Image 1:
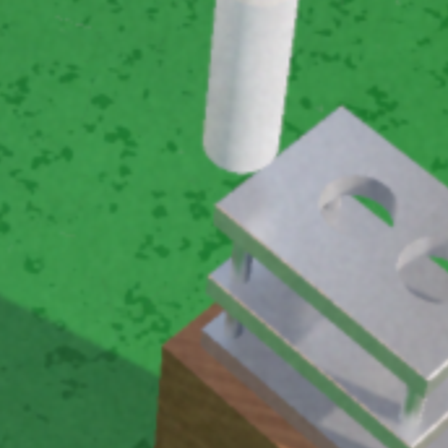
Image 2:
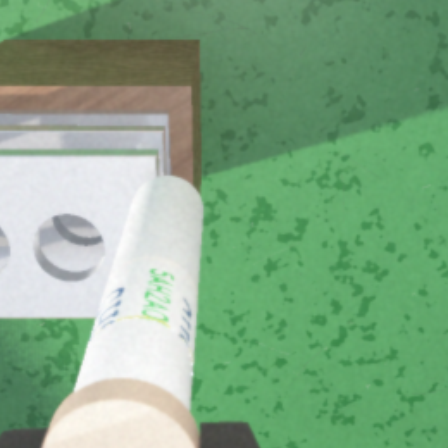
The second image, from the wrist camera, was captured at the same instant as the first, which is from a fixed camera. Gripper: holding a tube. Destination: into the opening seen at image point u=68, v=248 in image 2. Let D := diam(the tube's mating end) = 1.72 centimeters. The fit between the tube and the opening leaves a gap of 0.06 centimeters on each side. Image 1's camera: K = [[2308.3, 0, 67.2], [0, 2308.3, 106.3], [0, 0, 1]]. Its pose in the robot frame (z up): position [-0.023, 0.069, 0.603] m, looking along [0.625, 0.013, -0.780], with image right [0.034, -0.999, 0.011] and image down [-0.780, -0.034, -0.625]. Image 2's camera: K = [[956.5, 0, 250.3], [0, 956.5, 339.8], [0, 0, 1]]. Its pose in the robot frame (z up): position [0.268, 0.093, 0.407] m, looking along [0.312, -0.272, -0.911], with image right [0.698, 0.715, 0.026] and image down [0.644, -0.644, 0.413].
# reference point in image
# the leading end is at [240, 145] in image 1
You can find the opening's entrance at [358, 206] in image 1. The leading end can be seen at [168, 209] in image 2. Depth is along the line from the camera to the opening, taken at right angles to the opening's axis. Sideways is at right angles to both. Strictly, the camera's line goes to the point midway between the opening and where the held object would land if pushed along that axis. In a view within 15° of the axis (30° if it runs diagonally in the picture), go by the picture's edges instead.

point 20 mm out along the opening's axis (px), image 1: [368, 154]
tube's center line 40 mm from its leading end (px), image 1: [252, 33]
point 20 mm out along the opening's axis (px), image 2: [56, 275]
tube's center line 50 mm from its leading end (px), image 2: [154, 282]
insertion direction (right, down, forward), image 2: [-0.03, -0.41, 0.91]
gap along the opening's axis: 10 mm
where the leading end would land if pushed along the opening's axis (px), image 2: [170, 198]
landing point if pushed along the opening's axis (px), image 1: [237, 171]

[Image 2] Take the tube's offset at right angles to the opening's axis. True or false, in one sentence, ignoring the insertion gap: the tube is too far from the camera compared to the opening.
False, it is not too far from the camera.

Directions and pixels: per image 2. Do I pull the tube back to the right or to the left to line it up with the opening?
left

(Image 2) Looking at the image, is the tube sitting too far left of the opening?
No
